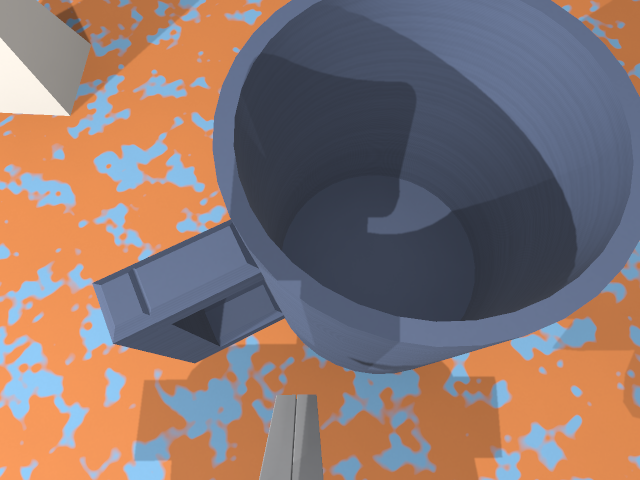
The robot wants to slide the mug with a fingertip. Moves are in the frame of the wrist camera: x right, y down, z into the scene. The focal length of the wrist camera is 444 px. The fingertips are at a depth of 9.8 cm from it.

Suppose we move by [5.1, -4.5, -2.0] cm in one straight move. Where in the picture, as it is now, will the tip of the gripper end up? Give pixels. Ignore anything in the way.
[584, 205]

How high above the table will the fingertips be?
7.6 cm

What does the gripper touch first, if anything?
The mug
